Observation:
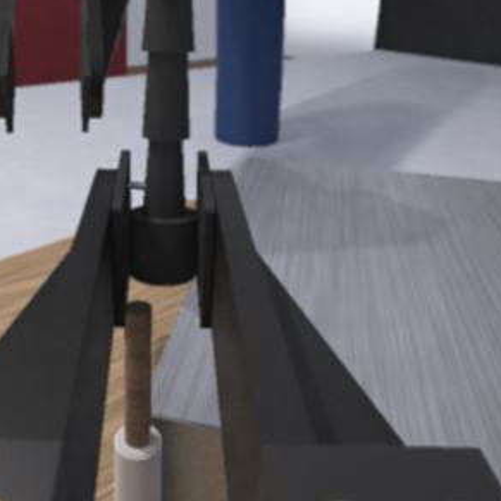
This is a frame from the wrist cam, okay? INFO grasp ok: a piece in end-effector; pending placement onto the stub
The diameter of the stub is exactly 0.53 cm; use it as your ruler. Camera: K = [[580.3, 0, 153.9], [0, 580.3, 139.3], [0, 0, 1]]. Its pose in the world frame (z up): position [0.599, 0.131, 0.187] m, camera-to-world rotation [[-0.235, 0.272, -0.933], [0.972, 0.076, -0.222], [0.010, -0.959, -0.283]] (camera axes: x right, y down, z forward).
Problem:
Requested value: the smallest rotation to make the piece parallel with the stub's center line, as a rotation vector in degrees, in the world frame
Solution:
[-1, 7, 0]

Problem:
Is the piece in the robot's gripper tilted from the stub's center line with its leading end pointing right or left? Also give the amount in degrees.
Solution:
left, 1°

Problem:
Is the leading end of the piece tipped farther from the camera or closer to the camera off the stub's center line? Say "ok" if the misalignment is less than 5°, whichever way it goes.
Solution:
closer

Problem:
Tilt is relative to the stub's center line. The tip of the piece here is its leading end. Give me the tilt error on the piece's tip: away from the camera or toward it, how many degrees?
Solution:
Toward the camera, 7°

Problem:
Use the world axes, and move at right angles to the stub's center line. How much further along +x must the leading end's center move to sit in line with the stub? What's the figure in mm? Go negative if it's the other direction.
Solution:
1.0

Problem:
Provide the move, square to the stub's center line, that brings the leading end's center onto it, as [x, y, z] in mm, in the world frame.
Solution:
[1.0, -4.3, 0.0]

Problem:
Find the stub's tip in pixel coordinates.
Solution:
(138, 307)

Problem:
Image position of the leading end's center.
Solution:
(162, 273)

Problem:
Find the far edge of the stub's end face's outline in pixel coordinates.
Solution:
(138, 299)

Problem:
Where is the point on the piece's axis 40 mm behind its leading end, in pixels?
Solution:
(167, 54)

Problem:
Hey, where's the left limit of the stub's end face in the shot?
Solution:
(124, 307)

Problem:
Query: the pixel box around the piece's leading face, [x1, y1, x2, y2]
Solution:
[128, 260, 196, 287]

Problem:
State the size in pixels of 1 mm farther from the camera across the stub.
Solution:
3.0

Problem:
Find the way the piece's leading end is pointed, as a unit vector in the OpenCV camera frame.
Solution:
[-0.02, 0.99, 0.16]

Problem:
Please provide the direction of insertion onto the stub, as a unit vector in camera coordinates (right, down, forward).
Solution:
[-0.01, 0.96, 0.28]

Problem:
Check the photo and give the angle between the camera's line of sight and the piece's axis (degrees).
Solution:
68°

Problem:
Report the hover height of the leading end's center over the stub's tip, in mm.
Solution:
7.3 mm

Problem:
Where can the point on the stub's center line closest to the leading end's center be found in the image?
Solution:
(138, 273)
